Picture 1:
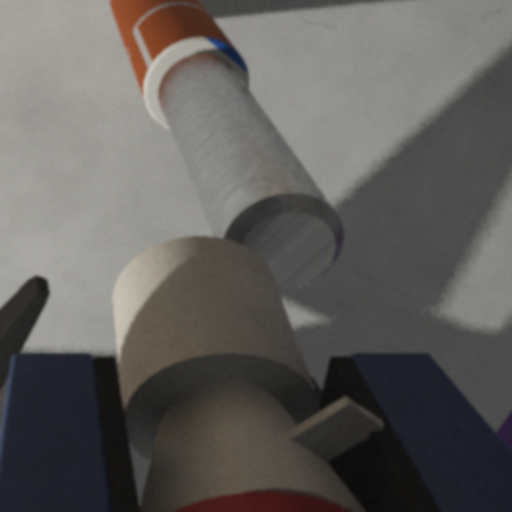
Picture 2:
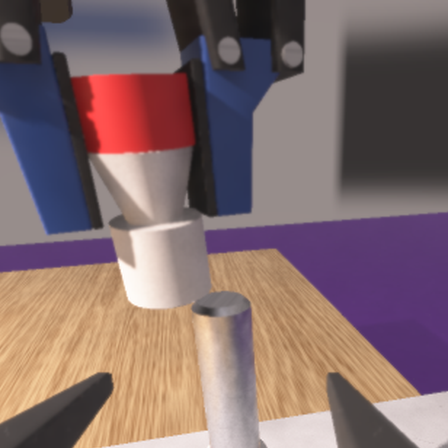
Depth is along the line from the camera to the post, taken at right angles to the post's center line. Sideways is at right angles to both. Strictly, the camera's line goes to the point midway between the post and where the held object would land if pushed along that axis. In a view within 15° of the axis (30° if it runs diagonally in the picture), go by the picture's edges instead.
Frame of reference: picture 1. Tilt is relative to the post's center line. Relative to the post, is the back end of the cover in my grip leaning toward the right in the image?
No
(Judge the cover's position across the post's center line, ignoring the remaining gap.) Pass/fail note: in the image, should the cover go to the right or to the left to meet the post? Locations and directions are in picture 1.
To the right
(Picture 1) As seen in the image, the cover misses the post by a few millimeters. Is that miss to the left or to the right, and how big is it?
To the left, 15 mm
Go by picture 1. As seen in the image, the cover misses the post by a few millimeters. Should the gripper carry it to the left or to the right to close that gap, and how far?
To the right, 15 mm
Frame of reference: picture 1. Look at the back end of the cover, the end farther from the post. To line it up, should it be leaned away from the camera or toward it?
Toward it
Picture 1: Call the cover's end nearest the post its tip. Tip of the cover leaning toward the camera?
Yes
